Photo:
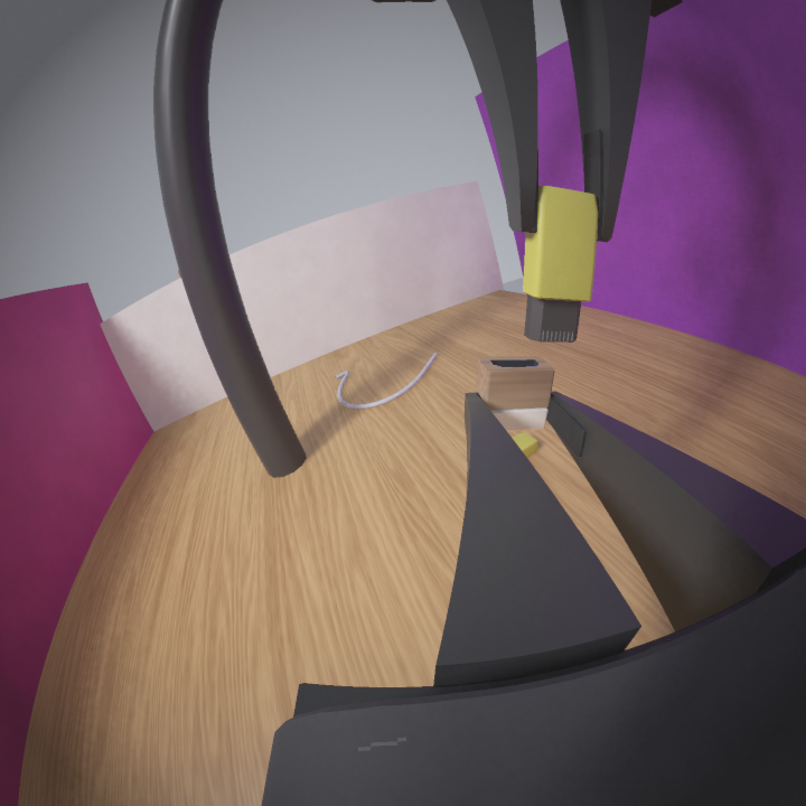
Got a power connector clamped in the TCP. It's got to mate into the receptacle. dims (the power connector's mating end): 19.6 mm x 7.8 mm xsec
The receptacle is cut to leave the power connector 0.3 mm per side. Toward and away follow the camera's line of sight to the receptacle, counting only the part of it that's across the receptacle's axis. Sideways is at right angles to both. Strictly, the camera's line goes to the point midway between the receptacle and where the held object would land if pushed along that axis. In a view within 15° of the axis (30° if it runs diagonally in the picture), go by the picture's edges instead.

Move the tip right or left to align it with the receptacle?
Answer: left

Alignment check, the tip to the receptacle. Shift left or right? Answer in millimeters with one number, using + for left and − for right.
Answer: +12.9

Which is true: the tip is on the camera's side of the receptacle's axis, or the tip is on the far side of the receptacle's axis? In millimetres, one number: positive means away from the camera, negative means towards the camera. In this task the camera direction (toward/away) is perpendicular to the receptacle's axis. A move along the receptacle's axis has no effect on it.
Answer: -10.4

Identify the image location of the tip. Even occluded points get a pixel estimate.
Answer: (552, 339)

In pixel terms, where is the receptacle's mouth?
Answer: (516, 363)

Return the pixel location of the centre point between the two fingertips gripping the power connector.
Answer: (561, 235)

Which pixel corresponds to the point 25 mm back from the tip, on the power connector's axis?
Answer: (559, 270)

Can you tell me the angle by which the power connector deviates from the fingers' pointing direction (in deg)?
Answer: 0

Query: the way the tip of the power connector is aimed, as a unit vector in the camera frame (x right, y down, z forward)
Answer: [0.02, 0.89, 0.45]

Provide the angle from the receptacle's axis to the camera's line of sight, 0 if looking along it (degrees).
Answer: 71

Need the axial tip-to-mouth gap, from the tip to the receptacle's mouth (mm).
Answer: 14.9

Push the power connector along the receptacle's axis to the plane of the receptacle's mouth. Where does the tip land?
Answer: (547, 377)

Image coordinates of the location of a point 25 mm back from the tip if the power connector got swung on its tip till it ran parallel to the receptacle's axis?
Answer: (559, 270)
